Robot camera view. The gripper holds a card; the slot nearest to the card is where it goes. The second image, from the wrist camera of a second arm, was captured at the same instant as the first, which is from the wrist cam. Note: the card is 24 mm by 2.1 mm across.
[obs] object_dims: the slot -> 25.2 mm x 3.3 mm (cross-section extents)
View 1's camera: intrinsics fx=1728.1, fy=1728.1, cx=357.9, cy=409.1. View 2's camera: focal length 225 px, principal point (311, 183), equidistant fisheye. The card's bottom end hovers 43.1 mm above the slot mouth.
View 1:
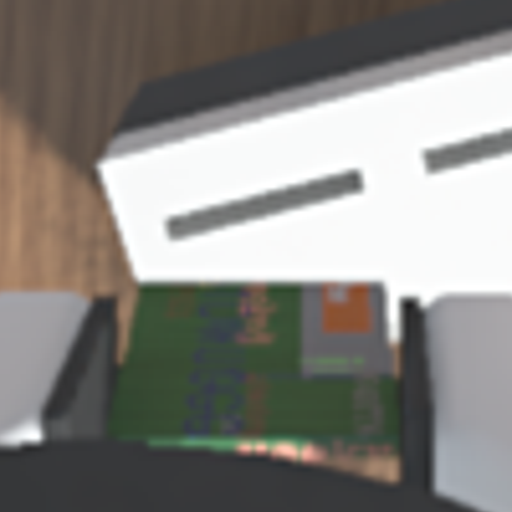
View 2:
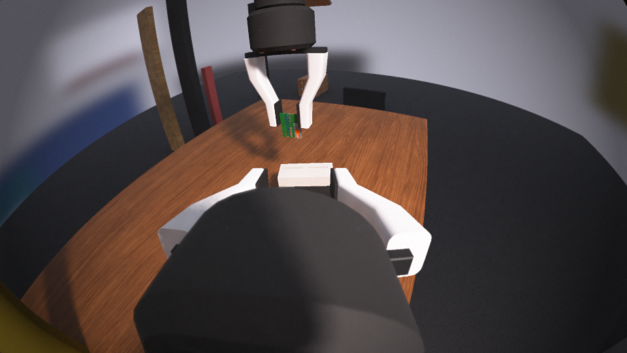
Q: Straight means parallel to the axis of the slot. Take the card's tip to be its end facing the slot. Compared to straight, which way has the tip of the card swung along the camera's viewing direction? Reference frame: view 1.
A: Toward the camera
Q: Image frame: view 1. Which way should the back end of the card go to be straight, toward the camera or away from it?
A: Toward the camera, by 6°.
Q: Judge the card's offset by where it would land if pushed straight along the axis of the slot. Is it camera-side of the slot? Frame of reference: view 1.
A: Yes.
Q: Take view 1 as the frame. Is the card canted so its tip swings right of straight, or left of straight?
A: Left
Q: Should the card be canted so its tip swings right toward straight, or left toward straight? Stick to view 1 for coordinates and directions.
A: Right
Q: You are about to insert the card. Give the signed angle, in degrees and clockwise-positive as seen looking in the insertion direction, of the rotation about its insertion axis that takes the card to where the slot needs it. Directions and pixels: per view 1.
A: -15°
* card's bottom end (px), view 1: (263, 288)
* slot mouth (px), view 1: (263, 205)
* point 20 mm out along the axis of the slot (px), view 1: (254, 253)
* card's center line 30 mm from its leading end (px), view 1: (254, 437)
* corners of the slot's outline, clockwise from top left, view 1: (160, 218), (360, 166), (367, 192), (168, 244)
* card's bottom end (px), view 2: (292, 137)
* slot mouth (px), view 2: (293, 167)
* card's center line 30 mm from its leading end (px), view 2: (289, 115)
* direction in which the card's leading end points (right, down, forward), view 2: [0.06, 0.71, 0.70]
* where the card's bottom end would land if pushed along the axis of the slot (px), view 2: (295, 166)
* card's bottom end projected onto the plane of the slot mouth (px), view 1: (281, 178)
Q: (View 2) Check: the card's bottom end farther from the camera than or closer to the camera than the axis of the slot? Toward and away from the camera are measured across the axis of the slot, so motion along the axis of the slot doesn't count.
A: farther
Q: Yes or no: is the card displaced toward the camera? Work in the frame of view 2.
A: No
